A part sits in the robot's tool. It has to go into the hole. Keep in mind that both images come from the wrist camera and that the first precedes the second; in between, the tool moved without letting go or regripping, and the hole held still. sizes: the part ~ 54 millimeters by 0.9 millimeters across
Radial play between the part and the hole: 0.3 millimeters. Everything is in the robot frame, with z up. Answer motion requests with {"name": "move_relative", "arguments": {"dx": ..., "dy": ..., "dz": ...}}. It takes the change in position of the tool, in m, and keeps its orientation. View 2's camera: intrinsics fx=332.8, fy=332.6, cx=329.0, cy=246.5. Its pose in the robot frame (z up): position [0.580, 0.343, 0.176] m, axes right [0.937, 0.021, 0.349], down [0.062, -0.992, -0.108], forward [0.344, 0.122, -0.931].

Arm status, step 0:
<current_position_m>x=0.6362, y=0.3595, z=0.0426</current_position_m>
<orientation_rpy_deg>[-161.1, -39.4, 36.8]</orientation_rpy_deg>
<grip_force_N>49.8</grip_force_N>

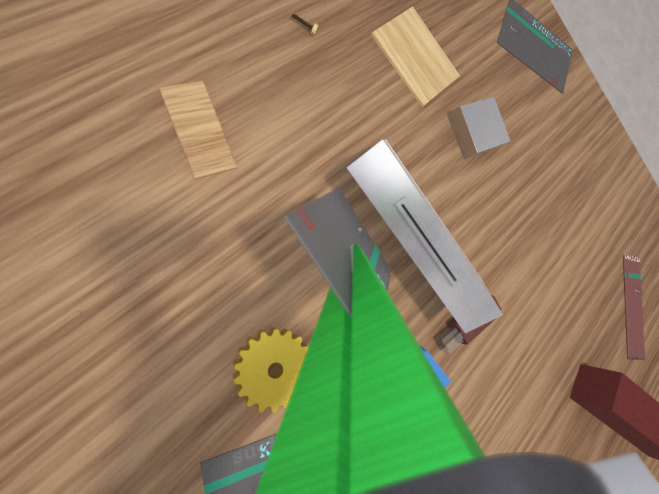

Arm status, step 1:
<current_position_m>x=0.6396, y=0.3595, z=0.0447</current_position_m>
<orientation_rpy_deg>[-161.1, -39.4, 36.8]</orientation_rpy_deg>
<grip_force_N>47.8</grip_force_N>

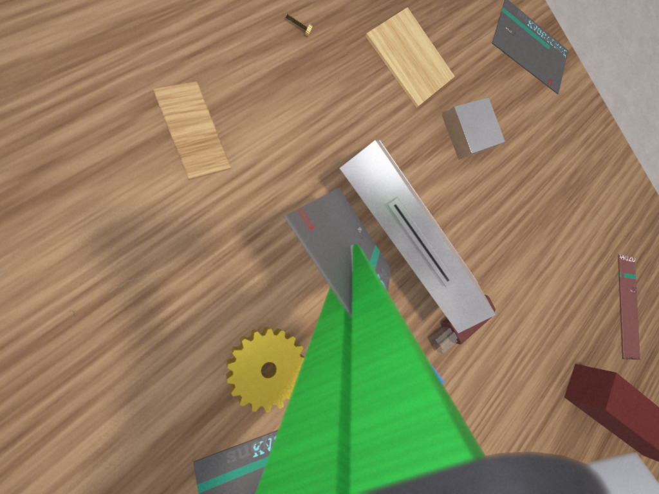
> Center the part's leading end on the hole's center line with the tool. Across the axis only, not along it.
{"name": "move_relative", "arguments": {"dx": 0.0291, "dy": -0.0099, "dz": 0.0128}}

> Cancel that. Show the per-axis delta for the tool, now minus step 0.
x=0.0034, y=0.0000, z=0.0021
